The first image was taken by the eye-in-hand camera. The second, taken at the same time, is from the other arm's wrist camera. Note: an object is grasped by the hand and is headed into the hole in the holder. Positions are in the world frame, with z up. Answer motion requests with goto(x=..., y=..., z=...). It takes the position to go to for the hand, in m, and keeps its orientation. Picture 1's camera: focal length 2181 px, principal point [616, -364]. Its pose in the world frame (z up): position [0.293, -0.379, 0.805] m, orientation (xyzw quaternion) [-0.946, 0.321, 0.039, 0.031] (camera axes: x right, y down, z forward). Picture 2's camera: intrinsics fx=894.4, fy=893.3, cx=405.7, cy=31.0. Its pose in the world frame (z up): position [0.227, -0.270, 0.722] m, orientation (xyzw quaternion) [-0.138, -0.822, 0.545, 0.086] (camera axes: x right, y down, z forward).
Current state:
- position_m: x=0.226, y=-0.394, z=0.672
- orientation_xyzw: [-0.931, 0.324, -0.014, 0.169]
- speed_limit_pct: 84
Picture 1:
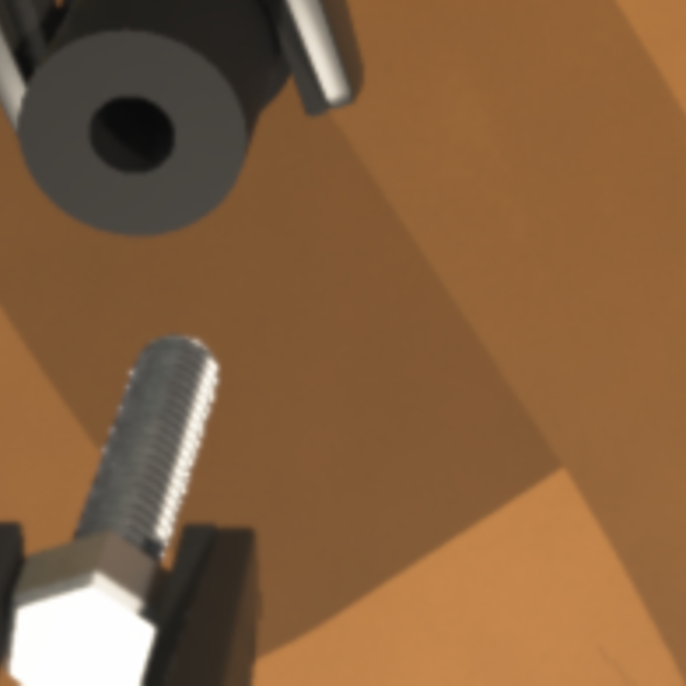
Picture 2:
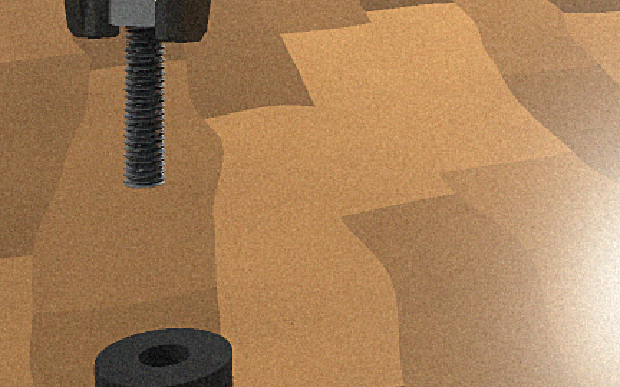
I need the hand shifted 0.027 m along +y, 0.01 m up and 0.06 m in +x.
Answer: goto(x=0.286, y=-0.367, z=0.682)
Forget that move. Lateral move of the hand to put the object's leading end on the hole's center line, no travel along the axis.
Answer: goto(x=0.224, y=-0.384, z=0.675)
